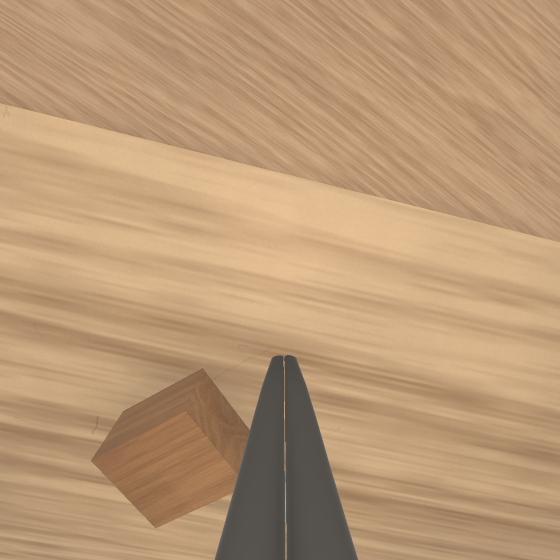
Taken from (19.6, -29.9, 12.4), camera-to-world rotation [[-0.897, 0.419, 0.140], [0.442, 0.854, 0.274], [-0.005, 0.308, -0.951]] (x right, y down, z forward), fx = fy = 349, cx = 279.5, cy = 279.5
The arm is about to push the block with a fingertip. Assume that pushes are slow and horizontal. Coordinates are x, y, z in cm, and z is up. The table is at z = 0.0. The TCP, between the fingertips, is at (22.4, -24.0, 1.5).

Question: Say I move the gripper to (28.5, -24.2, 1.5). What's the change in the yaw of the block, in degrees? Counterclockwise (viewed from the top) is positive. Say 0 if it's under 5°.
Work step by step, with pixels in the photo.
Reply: The push goes from (283, 360) to (138, 417).
In the photo, it goes mostly left.
The center of mass is at (179, 445).
The push's line passes above the center of mass.
Pushing left, above the center of mass, turns it counterclockwise.
Answer: 47

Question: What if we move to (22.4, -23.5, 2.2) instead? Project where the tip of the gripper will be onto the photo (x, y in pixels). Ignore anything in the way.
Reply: (289, 382)

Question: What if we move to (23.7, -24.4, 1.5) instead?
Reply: (248, 365)

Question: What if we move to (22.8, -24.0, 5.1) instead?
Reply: (272, 439)

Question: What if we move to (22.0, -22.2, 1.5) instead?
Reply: (316, 393)

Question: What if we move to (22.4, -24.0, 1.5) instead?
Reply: (286, 359)

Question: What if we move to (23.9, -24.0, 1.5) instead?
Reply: (247, 376)
